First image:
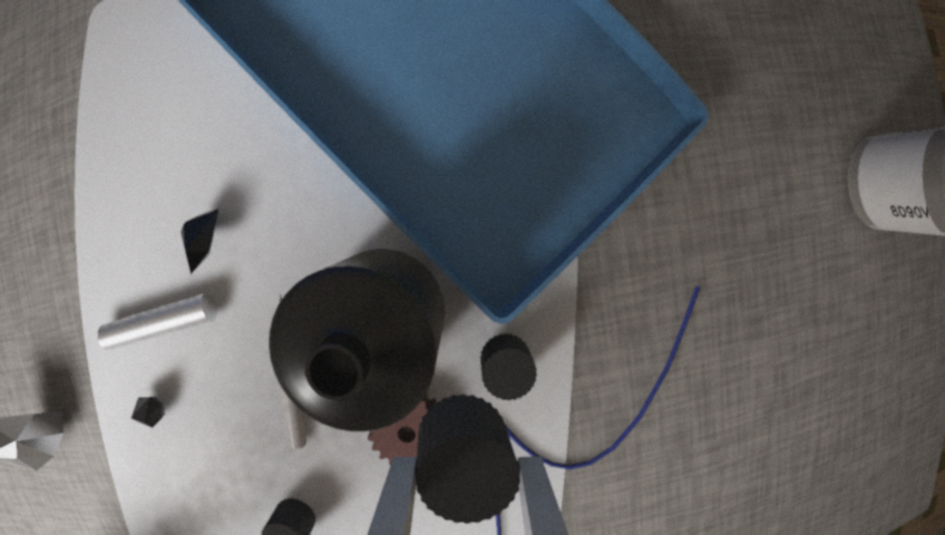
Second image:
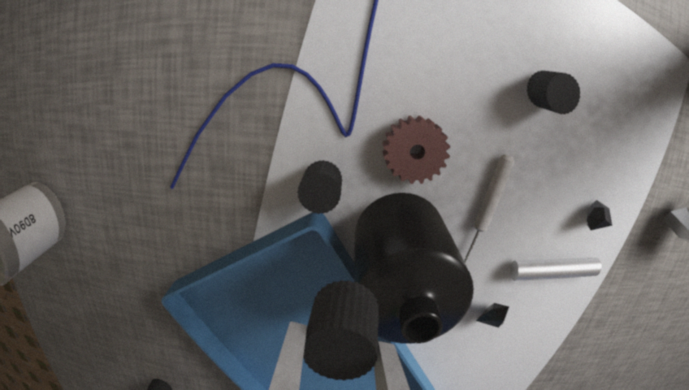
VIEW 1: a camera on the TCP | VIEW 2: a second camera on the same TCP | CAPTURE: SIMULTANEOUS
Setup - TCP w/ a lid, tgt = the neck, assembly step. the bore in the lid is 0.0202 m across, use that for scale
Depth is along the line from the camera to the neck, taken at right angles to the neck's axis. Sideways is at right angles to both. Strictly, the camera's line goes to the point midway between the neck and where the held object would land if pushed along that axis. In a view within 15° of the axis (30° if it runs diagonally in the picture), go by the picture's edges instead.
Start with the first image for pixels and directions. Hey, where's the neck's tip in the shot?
(333, 373)
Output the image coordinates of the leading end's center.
(462, 434)
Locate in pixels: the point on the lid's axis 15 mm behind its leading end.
(465, 458)
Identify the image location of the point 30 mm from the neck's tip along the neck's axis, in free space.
(304, 409)
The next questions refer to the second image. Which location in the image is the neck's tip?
(422, 329)
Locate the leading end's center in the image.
(345, 307)
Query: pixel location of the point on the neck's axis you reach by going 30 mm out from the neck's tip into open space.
(432, 377)
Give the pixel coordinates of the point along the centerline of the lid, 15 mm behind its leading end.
(342, 332)
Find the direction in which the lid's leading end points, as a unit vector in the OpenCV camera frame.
[0.09, -0.34, 0.94]
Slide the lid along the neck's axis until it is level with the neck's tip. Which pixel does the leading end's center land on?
(346, 287)
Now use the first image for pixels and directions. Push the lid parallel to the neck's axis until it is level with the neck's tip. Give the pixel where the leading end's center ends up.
(462, 415)
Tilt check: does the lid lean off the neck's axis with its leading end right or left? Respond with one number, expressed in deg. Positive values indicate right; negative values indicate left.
-3.4
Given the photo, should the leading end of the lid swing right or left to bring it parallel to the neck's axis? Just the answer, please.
right
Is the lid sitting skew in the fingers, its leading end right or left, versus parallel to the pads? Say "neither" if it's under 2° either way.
left
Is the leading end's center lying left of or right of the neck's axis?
right
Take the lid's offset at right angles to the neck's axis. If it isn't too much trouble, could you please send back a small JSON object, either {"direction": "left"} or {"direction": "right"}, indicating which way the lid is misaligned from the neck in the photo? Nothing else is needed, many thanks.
{"direction": "right"}
